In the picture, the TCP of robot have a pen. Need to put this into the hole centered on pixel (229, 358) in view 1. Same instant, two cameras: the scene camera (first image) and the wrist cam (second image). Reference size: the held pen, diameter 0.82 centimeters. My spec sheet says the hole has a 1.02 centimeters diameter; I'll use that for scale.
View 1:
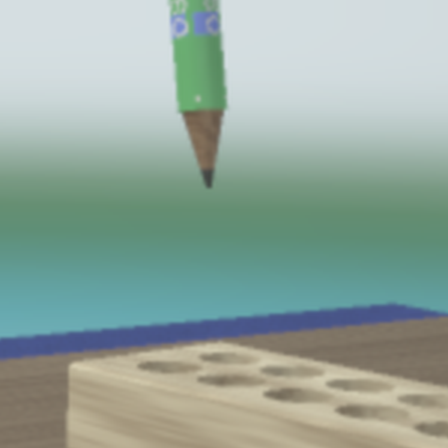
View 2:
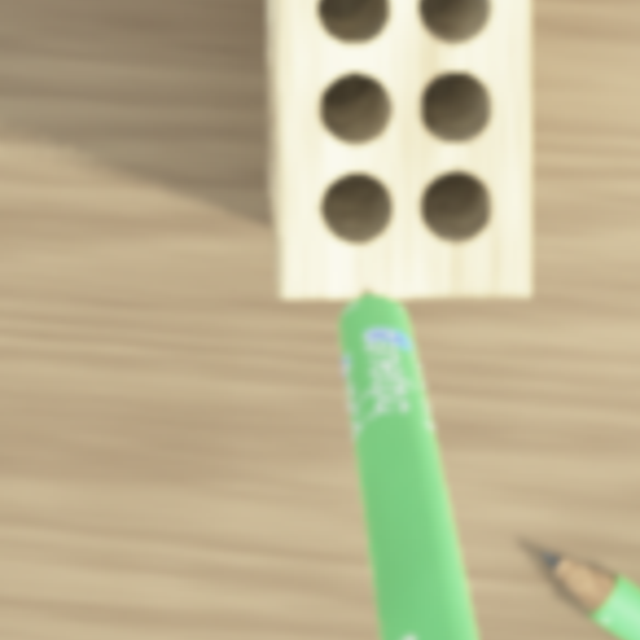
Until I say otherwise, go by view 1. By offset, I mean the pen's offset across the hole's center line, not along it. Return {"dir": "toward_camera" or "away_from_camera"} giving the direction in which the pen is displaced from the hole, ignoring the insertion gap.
{"dir": "away_from_camera"}
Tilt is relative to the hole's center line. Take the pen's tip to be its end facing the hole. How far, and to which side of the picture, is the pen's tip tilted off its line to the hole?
5° to the right
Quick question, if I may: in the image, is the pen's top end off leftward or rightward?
It is off 5° leftward.
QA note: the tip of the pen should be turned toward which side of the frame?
Left
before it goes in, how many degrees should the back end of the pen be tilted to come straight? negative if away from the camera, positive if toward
+5°
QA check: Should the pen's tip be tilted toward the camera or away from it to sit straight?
The tip should be tilted 5° away from the camera.
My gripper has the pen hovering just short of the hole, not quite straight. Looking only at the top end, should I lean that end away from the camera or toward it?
Toward the camera.
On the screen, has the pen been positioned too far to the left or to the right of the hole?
It has been positioned too far to the left.
